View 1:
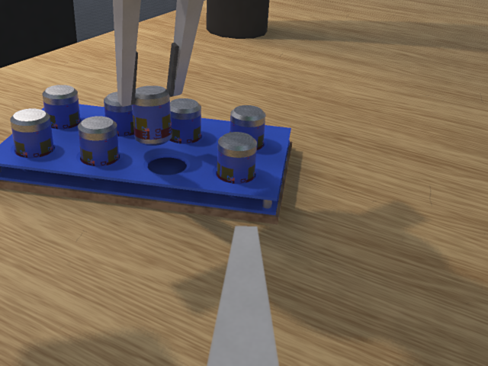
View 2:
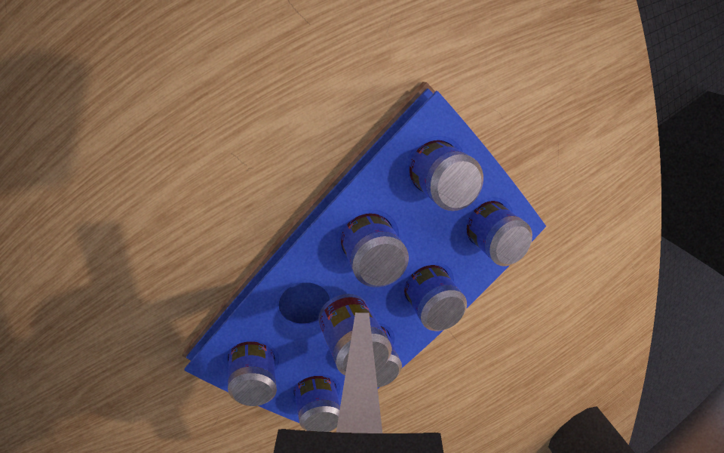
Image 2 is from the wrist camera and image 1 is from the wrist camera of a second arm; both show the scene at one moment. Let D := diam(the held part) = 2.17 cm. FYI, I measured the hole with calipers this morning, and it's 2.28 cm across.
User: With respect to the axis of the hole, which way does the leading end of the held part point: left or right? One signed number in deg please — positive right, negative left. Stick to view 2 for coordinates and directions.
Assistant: -5
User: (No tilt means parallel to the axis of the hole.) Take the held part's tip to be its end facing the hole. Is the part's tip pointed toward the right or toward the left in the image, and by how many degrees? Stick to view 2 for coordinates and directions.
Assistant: Toward the left, 5°
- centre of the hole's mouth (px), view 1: (167, 164)
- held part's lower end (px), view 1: (153, 140)
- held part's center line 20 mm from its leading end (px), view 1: (151, 107)
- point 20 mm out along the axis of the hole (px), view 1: (166, 132)
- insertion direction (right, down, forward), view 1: [-0.05, 0.86, 0.50]
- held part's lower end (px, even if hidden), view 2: (342, 312)
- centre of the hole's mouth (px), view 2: (304, 305)
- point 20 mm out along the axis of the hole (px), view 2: (310, 334)
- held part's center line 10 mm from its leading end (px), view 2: (349, 326)
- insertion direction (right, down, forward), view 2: [-0.23, -0.41, 0.88]
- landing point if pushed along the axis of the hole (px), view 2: (338, 300)
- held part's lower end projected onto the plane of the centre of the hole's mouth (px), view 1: (154, 153)
